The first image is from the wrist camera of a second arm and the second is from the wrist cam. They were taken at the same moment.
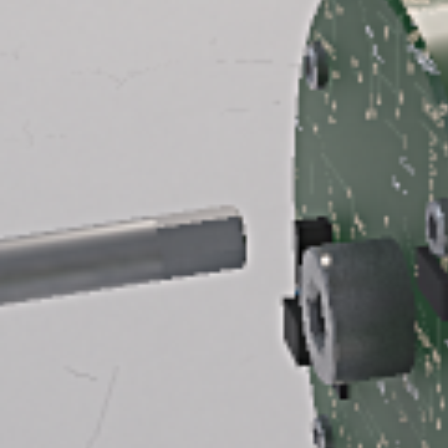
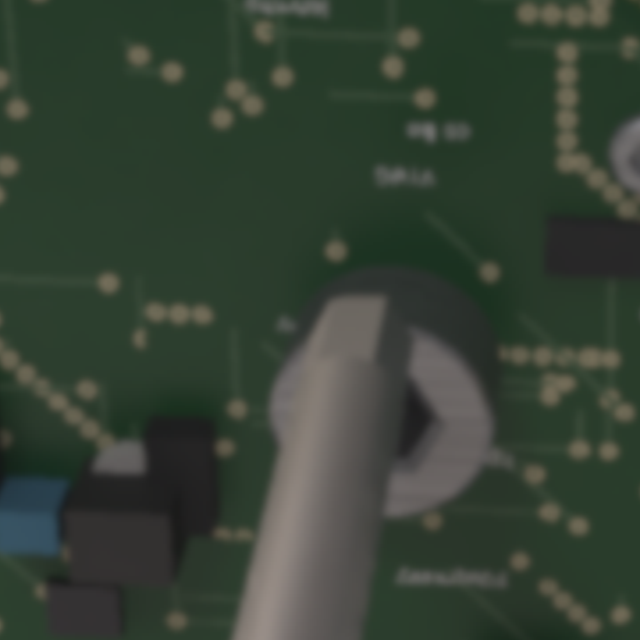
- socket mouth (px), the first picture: (316, 316)
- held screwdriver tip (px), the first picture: (241, 235)
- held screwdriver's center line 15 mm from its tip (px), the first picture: (113, 255)
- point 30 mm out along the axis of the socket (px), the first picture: (67, 349)
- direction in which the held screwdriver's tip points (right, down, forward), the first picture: [0.97, -0.16, 0.16]
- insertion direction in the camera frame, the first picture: [0.98, -0.13, 0.15]
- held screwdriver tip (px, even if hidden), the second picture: (363, 335)
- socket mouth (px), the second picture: (380, 423)
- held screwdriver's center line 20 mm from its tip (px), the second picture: (332, 477)
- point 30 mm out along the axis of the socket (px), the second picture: (329, 634)
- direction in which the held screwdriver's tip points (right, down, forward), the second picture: [-0.02, -0.55, 0.84]
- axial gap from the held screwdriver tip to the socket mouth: 8.7 mm
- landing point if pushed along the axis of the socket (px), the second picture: (377, 282)
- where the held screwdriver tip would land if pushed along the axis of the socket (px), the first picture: (314, 226)

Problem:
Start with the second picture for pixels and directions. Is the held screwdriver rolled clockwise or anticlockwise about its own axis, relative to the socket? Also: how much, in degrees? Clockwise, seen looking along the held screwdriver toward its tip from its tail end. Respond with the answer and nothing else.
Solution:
3° anticlockwise

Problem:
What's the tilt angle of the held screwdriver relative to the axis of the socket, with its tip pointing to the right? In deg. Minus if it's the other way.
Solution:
-1

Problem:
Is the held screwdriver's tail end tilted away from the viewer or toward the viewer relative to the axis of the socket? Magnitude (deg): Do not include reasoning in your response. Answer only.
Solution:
1° away

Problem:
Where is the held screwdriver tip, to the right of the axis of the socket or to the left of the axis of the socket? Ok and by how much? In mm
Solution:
2.8 mm left

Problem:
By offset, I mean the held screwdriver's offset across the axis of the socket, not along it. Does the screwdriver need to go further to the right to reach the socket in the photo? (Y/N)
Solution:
Y

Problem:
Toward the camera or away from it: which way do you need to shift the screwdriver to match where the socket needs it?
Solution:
Away

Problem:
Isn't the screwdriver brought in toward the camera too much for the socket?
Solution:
Yes
